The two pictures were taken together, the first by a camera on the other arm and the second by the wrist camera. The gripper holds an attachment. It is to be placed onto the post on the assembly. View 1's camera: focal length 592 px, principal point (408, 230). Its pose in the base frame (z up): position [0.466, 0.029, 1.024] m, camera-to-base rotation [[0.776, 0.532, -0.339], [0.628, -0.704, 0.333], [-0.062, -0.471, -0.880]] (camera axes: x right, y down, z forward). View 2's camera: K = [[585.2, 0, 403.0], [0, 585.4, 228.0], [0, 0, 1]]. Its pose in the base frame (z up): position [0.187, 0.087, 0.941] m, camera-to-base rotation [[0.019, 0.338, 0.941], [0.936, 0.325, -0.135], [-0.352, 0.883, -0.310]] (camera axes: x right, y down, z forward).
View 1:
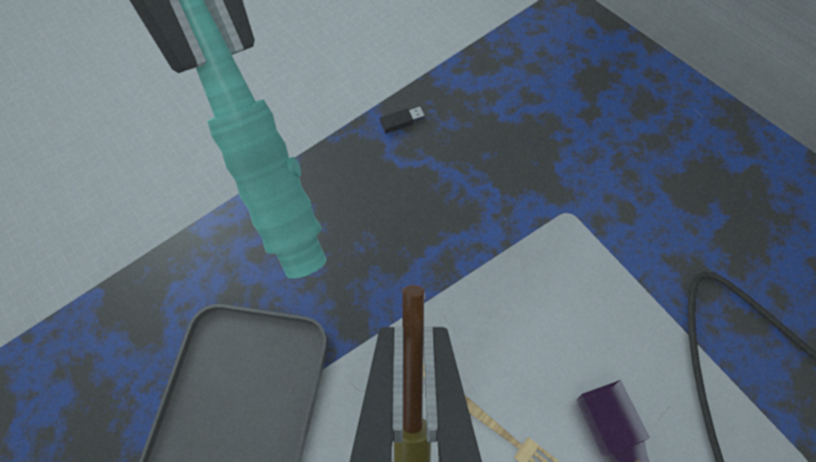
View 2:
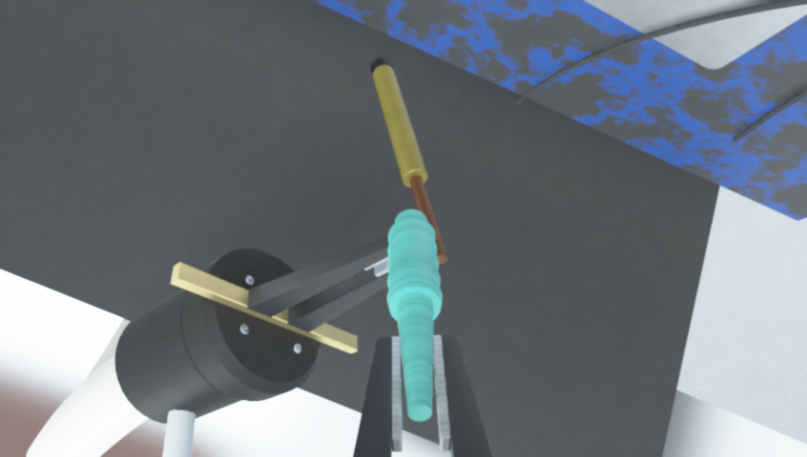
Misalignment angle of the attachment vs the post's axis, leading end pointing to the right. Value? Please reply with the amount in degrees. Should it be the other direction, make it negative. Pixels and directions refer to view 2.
6.4
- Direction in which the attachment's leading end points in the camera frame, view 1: [0.33, 0.88, 0.34]
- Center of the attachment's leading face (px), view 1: (306, 268)
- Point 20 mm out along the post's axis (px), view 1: (413, 222)
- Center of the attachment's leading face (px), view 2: (411, 223)
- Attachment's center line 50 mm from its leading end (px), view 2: (415, 311)
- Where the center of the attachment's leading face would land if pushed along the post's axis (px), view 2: (409, 218)
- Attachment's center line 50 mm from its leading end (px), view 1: (232, 102)
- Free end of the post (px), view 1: (413, 289)
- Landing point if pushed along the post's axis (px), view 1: (307, 275)
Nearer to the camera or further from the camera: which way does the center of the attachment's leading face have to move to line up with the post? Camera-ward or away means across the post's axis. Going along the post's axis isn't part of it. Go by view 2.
Further
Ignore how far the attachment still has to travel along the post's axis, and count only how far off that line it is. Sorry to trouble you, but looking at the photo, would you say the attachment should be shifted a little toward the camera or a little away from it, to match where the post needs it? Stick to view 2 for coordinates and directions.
away
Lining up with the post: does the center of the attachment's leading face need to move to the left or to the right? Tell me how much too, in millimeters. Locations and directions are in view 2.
Right, 6.9 mm
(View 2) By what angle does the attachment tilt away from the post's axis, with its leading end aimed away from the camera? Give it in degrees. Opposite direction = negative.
18.6
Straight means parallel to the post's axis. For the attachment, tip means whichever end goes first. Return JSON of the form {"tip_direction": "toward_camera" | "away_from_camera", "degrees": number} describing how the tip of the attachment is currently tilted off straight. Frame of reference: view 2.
{"tip_direction": "away_from_camera", "degrees": 18.6}
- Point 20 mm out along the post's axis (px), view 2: (452, 300)
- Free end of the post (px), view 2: (440, 260)
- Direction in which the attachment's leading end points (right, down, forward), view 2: [-0.01, -0.54, 0.84]
